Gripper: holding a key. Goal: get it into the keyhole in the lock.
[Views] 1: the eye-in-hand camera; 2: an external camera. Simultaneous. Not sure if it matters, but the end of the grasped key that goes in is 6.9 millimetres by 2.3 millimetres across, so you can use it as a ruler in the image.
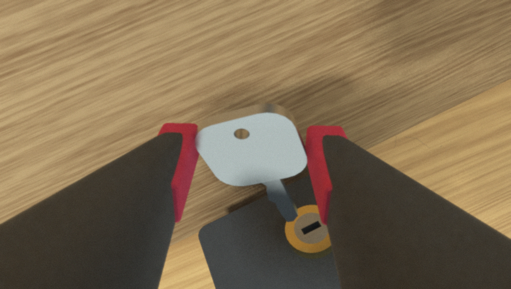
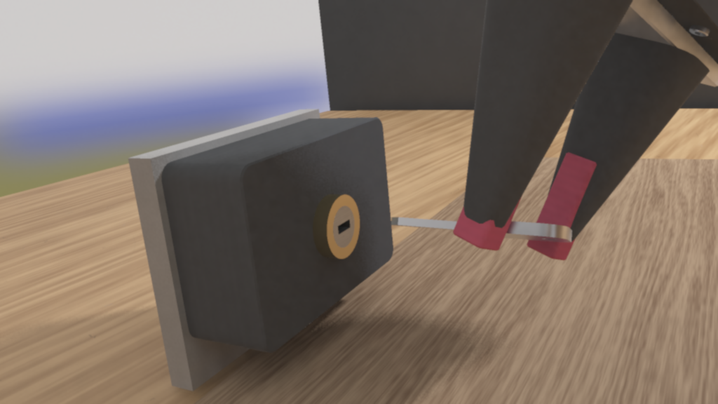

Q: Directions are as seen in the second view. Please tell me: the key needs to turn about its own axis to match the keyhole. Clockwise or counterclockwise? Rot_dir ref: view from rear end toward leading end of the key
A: counterclockwise
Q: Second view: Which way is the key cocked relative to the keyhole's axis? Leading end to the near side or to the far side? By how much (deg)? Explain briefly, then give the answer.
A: If it were straight, the key would be seen about 64° from end-on
It's seen about 71° from end-on
Its rear end leans 71 - 64 = 7° to the far side, so its leading end points to the near side
So: 7° to the near side
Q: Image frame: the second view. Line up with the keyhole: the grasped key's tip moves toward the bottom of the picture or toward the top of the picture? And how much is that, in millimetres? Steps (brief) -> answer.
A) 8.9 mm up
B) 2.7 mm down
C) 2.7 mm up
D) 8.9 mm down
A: Leading end at (392, 221), keyhole at (344, 226)
Gap along the axis ≈ 13.4 mm
Pushed straight in, it lands at (354, 218)
Its miss has a component of 8.8 px toward the top of the picture
Scale that way ≈ 3.21 px/mm
Offset = 8.8 / 3.21 = 2.7 mm
So: B
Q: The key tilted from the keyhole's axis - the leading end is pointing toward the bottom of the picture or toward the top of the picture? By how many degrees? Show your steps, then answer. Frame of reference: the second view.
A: Leading end at (392, 221)
50 mm back along its center line: (562, 234)
If it were straight, that would be at (559, 232)
The difference has a component of 1.3 px toward the bottom of the picture
At about 3.67 px/mm, that's 1.3 / 3.67 = 0.4 mm
Its rear end leans asin(0.4 / 50) = 0° that way
So: 0°
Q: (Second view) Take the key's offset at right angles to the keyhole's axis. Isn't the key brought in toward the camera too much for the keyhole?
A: No
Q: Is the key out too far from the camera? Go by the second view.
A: Yes
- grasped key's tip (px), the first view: (290, 218)
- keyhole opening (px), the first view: (311, 227)
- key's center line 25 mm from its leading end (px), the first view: (267, 177)
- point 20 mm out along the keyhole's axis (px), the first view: (304, 198)
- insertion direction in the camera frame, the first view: [0.22, 0.65, 0.73]
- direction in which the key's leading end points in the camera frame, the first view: [0.33, 0.63, 0.70]
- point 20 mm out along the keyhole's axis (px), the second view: (402, 231)
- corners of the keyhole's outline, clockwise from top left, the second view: (337, 226), (349, 219), (350, 227), (338, 234)
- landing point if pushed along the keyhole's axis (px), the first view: (295, 236)
